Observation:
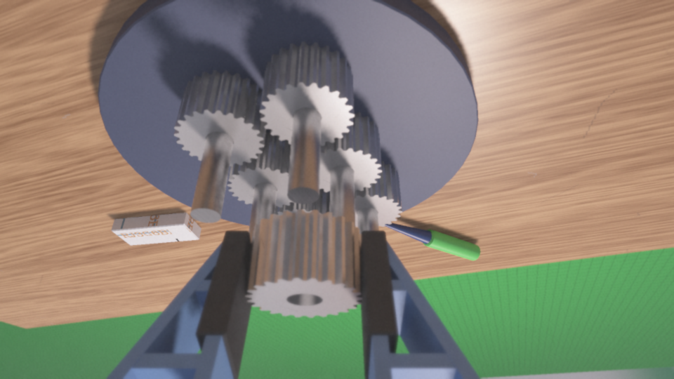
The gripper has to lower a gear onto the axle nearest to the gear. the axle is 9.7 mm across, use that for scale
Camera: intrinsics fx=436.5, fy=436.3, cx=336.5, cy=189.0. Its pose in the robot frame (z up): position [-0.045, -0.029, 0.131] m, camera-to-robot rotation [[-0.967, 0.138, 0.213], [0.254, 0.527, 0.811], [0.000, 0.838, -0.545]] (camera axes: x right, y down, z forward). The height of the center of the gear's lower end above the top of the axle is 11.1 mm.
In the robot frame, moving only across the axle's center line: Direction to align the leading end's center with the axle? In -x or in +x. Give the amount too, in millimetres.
0.0 mm

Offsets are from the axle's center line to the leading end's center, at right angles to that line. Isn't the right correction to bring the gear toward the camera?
Yes

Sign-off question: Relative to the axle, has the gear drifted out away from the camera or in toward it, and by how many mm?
Out away from the camera, 4.9 mm

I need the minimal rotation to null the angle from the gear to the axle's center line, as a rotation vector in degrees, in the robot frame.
[0, 0, 0]
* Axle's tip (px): x=303, y=195
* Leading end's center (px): x=307, y=236
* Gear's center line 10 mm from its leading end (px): x=305, y=268
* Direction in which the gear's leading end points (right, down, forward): [0.00, -0.84, 0.55]
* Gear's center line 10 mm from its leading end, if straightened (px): x=305, y=268
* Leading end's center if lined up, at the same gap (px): x=301, y=228
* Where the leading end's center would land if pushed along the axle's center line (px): x=308, y=204
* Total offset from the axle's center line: 5.2 mm
